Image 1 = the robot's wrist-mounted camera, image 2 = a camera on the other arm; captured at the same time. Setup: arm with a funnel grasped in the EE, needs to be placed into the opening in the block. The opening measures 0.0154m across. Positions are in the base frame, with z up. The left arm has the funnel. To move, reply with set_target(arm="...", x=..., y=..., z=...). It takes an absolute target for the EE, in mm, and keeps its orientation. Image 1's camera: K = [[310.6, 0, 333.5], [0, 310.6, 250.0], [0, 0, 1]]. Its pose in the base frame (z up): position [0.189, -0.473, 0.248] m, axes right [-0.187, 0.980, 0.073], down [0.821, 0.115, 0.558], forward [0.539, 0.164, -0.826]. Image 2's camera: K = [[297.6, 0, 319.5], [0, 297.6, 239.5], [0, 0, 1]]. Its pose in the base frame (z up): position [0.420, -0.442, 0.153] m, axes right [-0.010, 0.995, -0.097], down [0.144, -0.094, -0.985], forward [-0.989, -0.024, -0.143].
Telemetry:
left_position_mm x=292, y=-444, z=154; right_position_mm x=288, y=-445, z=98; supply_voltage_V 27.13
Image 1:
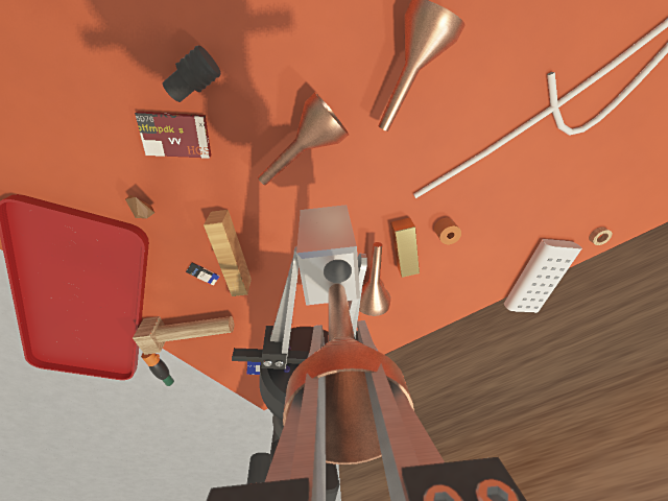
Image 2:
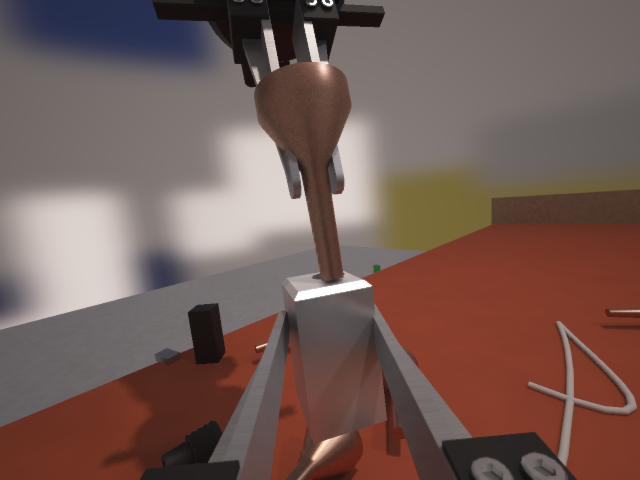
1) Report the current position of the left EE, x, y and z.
x=292, y=-444, z=154
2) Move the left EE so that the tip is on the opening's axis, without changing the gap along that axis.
set_target(arm="left", x=279, y=-446, z=153)
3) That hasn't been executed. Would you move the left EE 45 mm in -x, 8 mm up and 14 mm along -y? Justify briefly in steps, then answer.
Now at x=292, y=-444, z=154
Move by x=-45, y=-14, z=8
x: 292 - 45 = 247
y: -444 - 14 = -458
z: 154 + 8 = 162
So: set_target(arm="left", x=247, y=-458, z=162)
